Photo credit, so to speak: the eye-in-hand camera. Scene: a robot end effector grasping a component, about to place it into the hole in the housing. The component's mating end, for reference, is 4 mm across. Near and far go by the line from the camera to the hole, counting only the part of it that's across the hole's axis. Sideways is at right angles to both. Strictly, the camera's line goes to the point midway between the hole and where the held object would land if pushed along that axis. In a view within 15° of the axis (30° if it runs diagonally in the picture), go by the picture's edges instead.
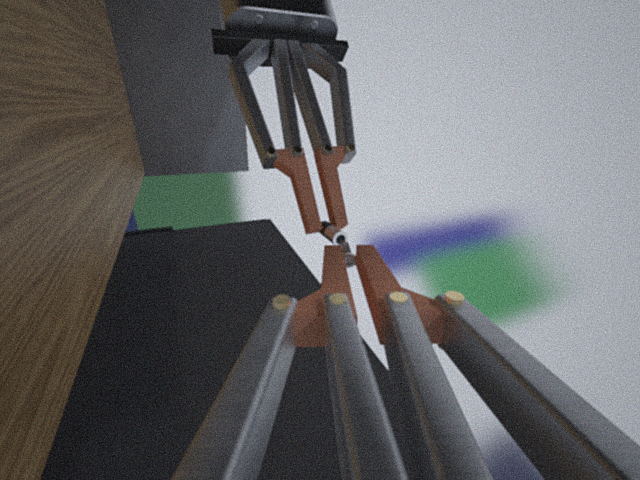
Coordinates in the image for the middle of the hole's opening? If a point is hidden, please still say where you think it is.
(340, 239)

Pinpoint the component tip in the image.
(345, 244)

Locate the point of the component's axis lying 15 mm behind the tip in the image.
(348, 257)

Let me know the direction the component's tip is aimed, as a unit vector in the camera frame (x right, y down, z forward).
[-0.01, -0.36, 0.93]

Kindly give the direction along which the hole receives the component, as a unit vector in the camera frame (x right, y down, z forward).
[-0.36, -0.31, 0.88]

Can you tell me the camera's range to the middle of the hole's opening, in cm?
14.2 cm

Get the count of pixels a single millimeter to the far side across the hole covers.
1.7

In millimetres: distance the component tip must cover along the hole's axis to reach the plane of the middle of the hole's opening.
8 mm

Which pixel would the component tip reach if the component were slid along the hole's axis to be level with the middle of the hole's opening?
(338, 239)

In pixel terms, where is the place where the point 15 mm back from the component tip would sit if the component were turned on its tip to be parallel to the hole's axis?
(360, 255)

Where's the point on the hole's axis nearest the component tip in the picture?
(347, 244)

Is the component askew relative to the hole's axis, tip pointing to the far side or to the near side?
far side

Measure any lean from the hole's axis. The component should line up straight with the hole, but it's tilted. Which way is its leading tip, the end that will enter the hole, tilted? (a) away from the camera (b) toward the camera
a

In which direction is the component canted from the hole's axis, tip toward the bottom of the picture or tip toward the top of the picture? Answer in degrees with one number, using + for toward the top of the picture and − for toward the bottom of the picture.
14

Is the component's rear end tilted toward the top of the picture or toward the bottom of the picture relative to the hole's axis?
down

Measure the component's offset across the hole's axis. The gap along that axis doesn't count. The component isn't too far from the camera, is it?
No, it isn't.

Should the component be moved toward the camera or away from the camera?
away from the camera
